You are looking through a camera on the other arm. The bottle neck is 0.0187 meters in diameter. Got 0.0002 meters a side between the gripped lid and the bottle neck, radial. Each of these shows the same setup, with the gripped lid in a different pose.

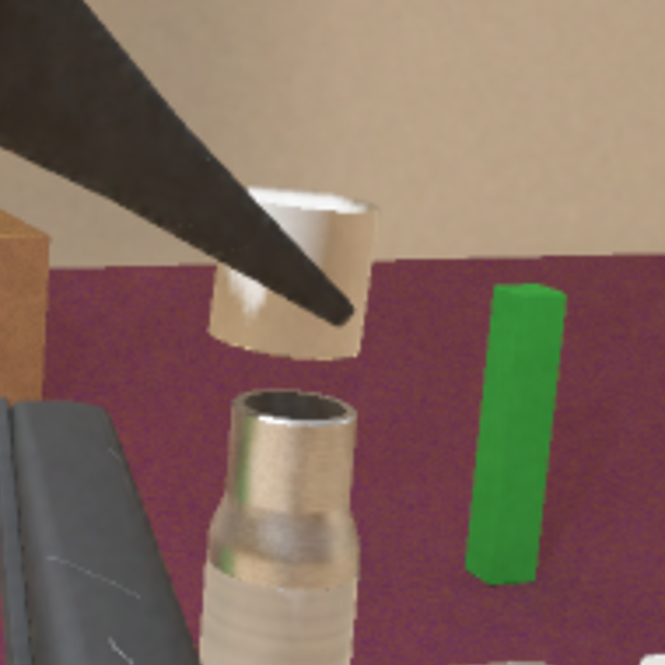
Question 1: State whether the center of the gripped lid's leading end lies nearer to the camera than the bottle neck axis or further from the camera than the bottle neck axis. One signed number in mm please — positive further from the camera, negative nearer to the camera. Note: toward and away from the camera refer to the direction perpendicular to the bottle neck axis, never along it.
+10.7
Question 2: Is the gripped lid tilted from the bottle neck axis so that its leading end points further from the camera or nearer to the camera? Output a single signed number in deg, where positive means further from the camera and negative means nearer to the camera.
-1.9
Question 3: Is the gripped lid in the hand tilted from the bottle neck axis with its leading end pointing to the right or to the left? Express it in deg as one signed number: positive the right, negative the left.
-3.1
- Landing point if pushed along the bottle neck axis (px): (279, 386)

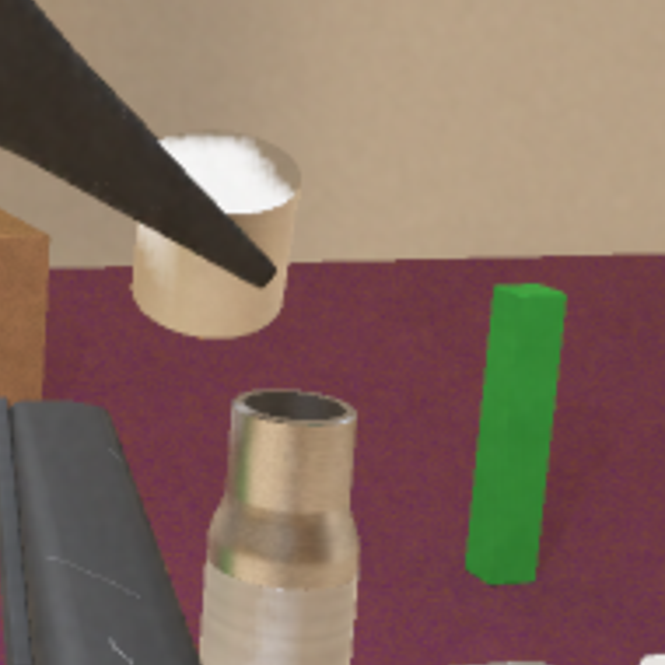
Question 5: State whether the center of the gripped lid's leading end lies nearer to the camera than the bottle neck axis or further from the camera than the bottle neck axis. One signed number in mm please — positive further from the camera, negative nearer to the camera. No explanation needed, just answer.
+8.3
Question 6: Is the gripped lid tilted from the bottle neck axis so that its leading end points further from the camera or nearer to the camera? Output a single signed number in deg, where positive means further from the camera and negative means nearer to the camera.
+23.7
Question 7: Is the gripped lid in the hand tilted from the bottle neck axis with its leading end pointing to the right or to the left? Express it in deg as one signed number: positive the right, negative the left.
-3.0
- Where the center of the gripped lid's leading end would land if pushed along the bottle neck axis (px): (200, 383)
